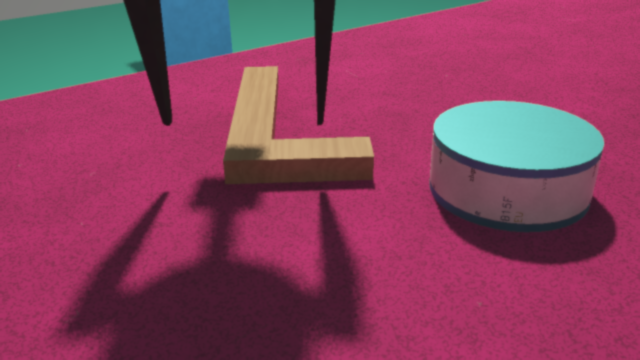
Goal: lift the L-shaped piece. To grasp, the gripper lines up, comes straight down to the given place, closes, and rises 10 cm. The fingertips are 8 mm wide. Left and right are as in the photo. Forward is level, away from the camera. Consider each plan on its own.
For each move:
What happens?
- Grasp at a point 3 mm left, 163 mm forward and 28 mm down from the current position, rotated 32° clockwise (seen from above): A finger catches its edge, and pushes it aside.
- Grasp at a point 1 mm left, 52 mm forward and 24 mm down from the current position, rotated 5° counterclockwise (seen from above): It's held firmly, and lifts cleanly.
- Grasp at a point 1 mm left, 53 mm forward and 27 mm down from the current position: It's held firmly, and lifts cleanly.
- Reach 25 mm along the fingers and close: A finger hits the L-shaped piece on the way in.
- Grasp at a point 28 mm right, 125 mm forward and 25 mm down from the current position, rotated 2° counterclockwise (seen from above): A finger hits the L-shaped piece on the way in.
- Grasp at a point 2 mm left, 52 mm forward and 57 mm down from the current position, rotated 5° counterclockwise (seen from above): A finger hits the table on the way in.
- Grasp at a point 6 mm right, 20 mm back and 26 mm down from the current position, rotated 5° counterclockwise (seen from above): The fingers miss it, and close on air.
